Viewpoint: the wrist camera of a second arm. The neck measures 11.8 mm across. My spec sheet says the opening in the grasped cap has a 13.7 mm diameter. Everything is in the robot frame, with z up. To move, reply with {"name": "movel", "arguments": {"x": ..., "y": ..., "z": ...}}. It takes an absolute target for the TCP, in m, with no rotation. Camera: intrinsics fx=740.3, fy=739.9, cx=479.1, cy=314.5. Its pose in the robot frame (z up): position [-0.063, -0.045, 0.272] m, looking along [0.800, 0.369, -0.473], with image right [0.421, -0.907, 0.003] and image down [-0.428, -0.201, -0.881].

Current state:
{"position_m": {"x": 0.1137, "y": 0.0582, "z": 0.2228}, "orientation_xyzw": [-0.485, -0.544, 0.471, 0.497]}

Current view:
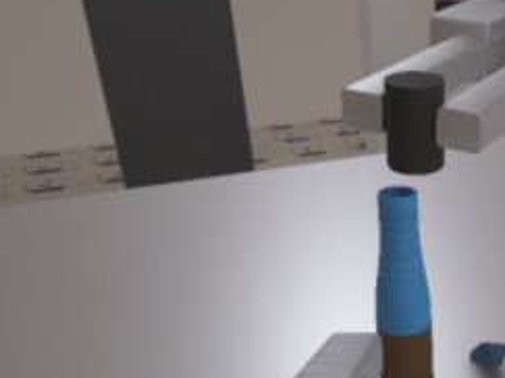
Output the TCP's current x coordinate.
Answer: 0.1137 m
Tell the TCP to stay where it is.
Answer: {"name": "movel", "arguments": {"x": 0.1137, "y": 0.0582, "z": 0.2228}}
